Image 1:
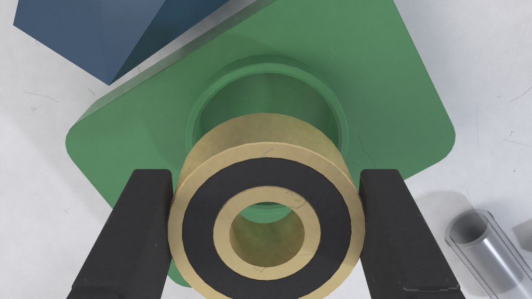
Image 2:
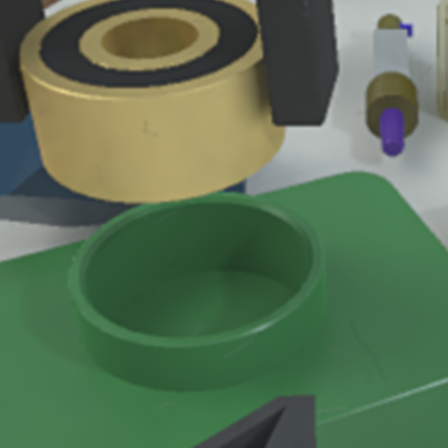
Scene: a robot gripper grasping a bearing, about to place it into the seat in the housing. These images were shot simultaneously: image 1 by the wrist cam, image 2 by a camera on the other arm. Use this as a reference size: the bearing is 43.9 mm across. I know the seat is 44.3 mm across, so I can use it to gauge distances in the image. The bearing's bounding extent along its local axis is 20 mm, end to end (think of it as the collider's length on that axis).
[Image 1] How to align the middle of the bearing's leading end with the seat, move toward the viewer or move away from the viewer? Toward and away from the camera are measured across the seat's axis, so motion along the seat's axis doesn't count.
toward
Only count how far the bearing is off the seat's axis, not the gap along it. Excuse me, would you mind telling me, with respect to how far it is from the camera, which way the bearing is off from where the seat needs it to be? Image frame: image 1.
Too far from the camera
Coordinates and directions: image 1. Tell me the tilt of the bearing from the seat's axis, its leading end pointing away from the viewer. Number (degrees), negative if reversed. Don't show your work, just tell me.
1.1
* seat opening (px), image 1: (267, 143)
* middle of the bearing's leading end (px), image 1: (264, 194)
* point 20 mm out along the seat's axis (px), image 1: (270, 171)
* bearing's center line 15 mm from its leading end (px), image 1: (266, 224)
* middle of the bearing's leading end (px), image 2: (165, 136)
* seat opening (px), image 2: (197, 261)
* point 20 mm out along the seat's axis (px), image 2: (185, 177)
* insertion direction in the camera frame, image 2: [0.00, 0.80, 0.61]
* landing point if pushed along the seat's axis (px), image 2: (185, 266)
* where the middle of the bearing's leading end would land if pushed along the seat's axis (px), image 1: (260, 149)
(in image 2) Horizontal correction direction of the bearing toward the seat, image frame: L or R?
R
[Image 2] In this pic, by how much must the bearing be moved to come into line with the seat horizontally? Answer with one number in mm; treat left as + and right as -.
-2.5 mm
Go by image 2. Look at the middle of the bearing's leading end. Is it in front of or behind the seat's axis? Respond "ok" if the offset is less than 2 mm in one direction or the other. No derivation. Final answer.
ok
